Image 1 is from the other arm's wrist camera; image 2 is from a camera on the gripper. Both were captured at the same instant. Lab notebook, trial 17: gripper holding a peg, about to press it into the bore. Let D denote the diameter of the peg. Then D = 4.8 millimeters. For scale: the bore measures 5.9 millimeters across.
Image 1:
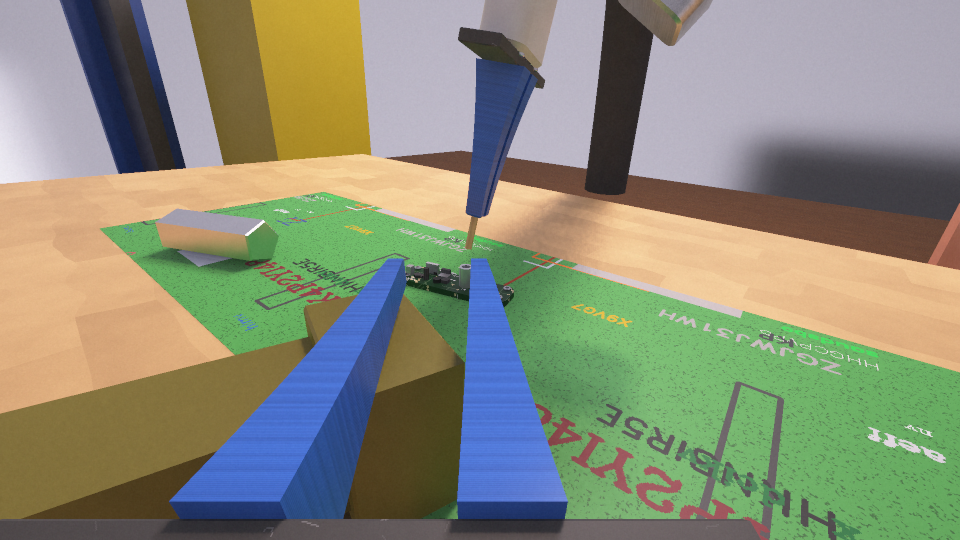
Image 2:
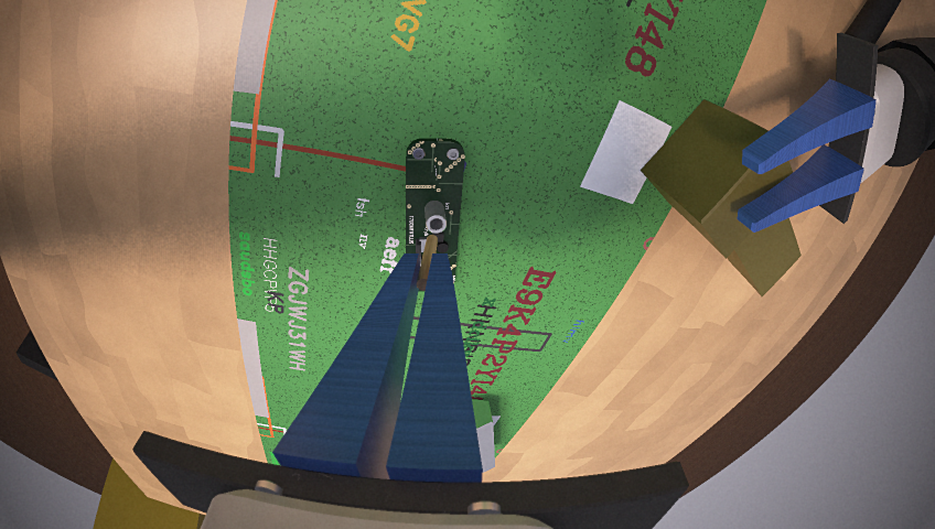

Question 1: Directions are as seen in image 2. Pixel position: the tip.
(432, 239)
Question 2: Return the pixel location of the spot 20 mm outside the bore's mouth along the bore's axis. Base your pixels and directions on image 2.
(440, 250)
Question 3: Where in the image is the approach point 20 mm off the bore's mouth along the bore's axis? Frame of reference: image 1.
(466, 238)
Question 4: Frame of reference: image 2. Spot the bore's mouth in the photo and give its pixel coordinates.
(436, 224)
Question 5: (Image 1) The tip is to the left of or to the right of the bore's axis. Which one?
right
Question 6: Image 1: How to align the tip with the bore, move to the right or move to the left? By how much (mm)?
1 mm left
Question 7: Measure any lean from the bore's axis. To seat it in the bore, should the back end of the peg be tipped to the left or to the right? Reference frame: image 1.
left
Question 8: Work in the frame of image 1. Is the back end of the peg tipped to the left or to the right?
right
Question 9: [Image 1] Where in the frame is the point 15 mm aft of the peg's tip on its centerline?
(472, 227)
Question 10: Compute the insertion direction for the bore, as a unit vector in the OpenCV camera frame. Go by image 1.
[-0.03, 0.92, 0.40]
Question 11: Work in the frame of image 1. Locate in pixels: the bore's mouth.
(465, 266)
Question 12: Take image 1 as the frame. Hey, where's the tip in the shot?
(468, 248)
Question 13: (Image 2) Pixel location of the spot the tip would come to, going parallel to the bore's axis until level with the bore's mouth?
(430, 224)
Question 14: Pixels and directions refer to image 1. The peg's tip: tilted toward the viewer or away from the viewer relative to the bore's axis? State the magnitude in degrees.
4 degrees toward
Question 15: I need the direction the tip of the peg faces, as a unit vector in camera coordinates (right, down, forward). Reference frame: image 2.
[0.00, -0.48, 0.88]
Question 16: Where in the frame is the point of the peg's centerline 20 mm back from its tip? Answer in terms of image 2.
(427, 262)
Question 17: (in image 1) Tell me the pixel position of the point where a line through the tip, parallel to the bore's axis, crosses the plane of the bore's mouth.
(467, 264)
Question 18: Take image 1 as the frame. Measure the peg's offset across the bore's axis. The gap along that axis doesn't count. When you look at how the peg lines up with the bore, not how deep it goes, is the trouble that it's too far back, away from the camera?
Yes
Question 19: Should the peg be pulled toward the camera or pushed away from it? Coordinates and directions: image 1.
pulled
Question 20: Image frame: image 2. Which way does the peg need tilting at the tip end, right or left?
Left
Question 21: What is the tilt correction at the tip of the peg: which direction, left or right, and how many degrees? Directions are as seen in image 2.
Left, 7°
